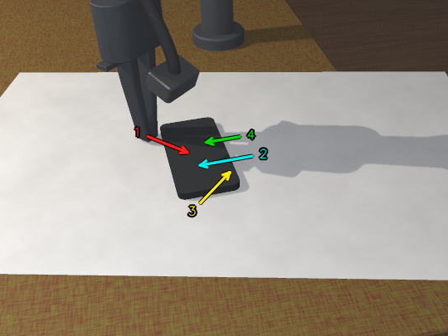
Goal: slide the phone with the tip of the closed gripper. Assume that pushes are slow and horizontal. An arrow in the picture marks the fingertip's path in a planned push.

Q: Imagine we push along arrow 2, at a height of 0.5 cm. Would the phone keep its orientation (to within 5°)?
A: No.
